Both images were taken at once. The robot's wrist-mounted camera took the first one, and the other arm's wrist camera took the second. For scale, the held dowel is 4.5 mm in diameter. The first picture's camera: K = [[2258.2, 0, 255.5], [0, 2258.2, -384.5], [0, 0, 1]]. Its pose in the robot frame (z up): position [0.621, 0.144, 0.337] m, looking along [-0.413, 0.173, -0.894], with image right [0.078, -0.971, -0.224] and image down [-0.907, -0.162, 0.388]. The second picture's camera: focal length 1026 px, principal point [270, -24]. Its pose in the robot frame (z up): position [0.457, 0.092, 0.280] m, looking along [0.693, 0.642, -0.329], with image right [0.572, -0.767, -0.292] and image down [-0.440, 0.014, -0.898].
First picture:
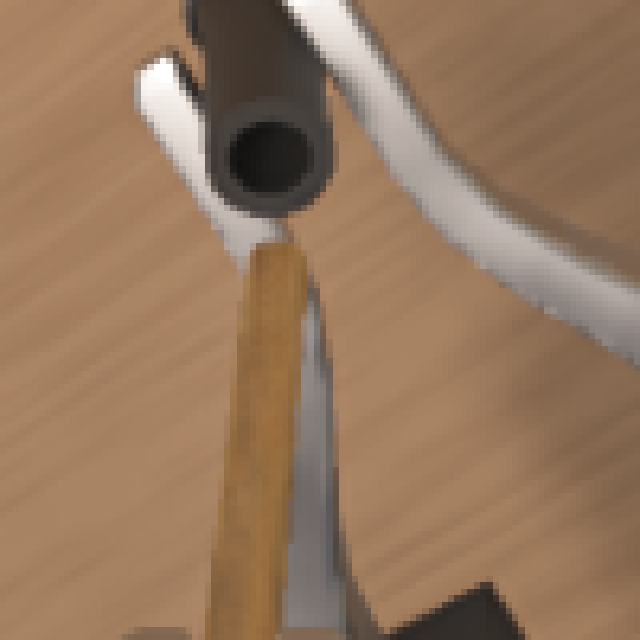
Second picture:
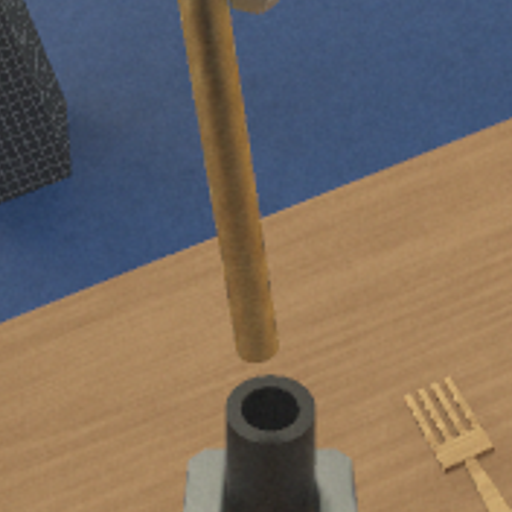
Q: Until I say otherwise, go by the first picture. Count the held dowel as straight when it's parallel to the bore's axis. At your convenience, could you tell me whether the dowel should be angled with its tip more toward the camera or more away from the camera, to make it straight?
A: Away
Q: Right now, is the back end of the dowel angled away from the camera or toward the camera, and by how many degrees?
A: Away from the camera, 4 degrees
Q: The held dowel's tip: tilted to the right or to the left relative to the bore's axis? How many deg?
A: 6° right
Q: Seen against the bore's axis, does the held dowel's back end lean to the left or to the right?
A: Left
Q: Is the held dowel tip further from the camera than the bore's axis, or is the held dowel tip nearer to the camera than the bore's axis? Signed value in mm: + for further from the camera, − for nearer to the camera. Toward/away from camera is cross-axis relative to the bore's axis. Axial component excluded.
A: 2.7
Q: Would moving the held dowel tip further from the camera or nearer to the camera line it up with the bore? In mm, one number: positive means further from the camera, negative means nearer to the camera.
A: -2.7
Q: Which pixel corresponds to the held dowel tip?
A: [277, 265]
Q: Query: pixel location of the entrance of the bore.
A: [269, 159]
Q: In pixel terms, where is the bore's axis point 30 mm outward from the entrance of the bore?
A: [289, 398]
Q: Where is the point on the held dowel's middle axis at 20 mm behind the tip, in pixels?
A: [259, 457]
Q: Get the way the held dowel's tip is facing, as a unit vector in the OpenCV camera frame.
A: [0.06, -0.33, 0.94]
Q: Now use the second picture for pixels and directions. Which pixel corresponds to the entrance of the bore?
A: [270, 407]
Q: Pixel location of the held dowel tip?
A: [257, 347]
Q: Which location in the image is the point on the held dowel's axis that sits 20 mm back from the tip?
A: [231, 183]
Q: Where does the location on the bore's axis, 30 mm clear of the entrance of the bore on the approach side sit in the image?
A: [270, 169]
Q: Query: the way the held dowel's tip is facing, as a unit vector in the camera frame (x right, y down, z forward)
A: [0.12, 0.92, 0.36]
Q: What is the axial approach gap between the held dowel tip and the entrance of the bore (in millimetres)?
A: 10.3
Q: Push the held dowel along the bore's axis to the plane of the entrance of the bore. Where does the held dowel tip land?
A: [258, 424]
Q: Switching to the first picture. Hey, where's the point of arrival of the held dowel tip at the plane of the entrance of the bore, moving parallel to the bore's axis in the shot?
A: [271, 191]
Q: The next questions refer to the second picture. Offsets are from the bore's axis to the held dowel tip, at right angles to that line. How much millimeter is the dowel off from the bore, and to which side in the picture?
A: 1.3 mm to the left
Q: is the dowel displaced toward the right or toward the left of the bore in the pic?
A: toward the left
